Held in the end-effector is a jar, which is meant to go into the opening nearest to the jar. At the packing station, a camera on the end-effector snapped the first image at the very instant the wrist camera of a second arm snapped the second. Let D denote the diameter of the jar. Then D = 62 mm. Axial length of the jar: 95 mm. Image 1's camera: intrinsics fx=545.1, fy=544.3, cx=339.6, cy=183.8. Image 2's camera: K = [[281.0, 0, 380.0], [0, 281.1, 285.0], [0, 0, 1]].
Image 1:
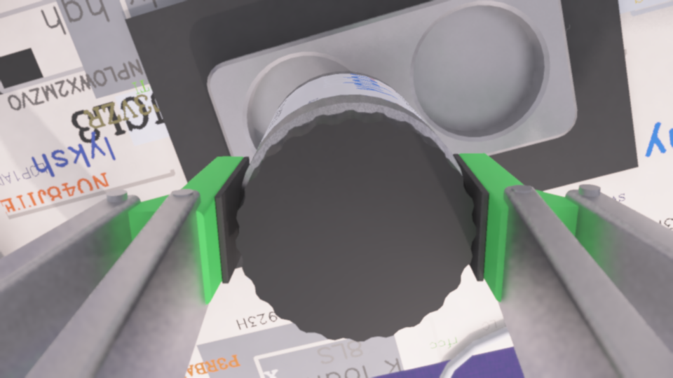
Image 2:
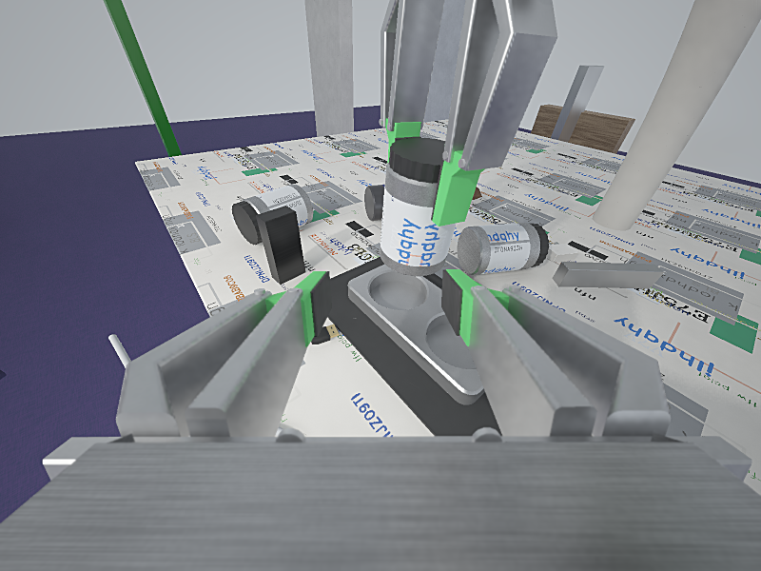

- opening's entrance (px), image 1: (309, 121)
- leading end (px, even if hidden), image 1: (343, 147)
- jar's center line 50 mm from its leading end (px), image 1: (348, 183)
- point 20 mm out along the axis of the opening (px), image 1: (306, 129)
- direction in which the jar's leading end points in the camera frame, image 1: [-0.03, -0.30, 0.95]
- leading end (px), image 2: (412, 256)
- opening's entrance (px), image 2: (398, 288)
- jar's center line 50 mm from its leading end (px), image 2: (420, 207)
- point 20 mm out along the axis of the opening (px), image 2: (400, 274)
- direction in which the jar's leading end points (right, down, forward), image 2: [-0.07, 0.73, 0.68]
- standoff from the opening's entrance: 55.1 mm
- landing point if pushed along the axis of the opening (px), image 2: (405, 298)
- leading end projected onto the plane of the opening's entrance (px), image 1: (344, 121)
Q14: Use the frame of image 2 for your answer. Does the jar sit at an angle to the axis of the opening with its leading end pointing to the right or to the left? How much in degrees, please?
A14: left, 1.5°
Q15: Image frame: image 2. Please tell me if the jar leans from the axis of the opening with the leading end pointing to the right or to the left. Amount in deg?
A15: left, 1.5°
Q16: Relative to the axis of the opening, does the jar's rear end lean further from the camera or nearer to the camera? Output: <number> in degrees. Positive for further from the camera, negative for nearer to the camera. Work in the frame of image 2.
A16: -1.9
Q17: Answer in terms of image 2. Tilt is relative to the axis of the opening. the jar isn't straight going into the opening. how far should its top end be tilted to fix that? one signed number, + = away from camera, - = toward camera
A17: +1.9°
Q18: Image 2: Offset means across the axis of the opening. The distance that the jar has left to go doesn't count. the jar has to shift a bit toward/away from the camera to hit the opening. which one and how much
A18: away, 15.1 mm
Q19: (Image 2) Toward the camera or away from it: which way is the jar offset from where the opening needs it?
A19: Toward
